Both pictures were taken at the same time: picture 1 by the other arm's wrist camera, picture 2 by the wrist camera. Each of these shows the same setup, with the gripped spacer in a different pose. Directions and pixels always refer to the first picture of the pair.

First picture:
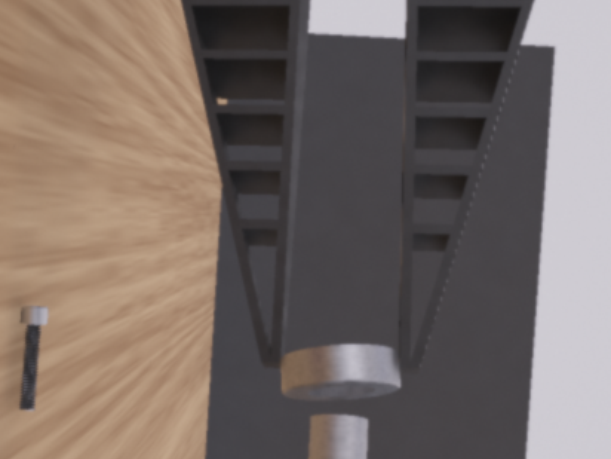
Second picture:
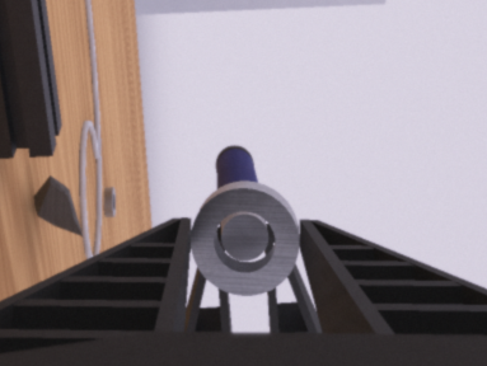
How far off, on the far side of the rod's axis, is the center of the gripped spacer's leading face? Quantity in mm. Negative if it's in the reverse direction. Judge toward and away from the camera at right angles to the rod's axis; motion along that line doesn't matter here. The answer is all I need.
2
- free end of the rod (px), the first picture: (339, 418)
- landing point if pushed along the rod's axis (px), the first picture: (340, 420)
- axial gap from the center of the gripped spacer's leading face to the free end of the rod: 5 mm

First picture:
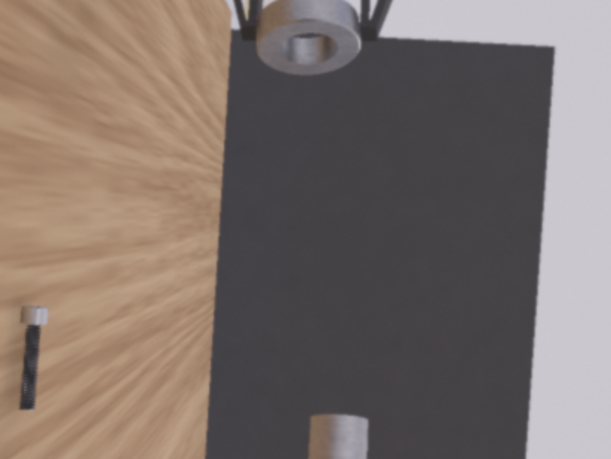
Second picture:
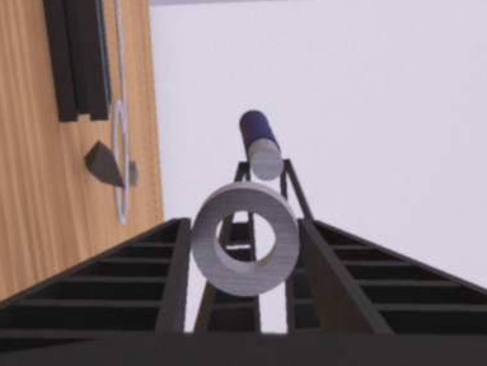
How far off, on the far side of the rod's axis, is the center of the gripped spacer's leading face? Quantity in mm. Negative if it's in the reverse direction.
2
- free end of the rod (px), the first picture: (339, 418)
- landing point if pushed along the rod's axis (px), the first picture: (286, 417)
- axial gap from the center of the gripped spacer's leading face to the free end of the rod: 70 mm

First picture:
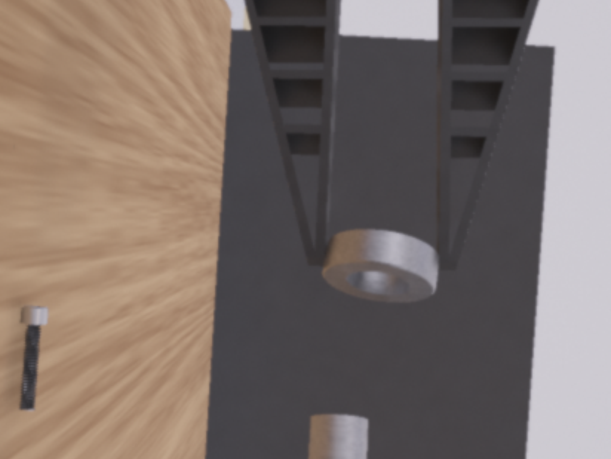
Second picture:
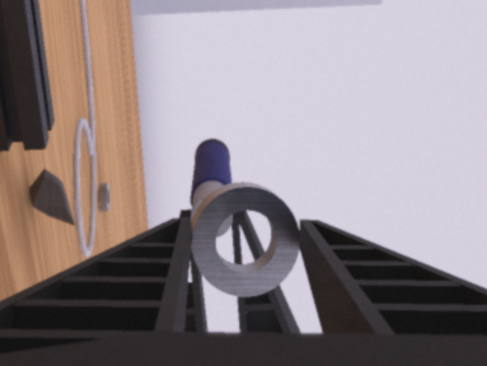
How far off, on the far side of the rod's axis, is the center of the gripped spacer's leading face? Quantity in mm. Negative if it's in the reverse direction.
3
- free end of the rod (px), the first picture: (339, 418)
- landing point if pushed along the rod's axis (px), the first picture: (374, 423)
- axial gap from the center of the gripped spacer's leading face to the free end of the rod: 24 mm
